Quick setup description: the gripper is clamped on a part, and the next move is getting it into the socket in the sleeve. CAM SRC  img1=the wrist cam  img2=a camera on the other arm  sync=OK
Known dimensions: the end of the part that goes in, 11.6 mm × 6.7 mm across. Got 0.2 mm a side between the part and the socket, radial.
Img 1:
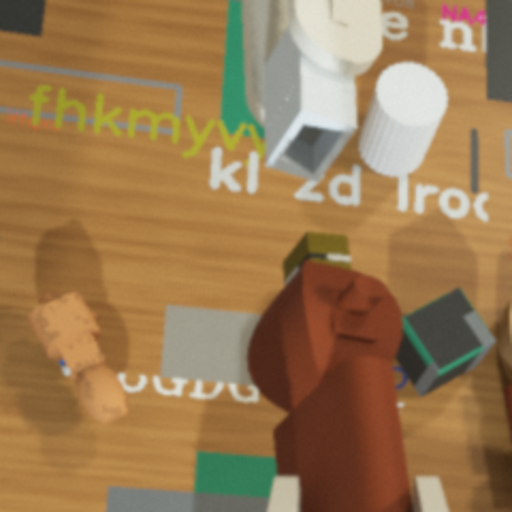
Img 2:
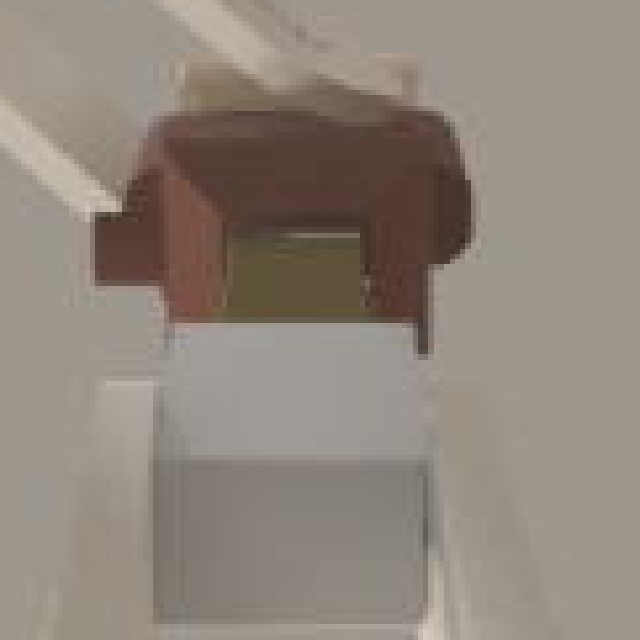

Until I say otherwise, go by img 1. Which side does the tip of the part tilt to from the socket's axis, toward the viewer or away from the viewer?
Toward

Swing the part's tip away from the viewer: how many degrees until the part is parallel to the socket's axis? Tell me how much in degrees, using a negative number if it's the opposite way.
2.4

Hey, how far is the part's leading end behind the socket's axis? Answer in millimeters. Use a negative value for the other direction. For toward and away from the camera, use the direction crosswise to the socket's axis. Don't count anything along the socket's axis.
0.1

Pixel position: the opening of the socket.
[310, 147]

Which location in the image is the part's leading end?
[312, 250]

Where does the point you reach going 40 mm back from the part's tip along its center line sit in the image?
[338, 472]

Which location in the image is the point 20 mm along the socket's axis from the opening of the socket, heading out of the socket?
[312, 241]

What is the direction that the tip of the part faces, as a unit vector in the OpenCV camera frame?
[-0.11, -0.91, 0.41]

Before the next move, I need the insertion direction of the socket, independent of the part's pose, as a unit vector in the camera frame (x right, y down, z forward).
[-0.04, -0.89, 0.45]

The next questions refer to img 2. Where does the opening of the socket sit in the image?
[292, 398]

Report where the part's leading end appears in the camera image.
[295, 294]

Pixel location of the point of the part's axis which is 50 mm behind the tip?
[299, 167]

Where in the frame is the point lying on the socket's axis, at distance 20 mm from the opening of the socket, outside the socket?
[293, 302]

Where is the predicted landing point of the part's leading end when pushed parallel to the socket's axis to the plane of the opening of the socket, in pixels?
[294, 397]

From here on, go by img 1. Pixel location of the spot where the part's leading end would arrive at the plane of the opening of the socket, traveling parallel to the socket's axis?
[309, 147]

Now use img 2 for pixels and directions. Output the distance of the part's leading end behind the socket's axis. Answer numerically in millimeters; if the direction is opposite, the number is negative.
-0.1
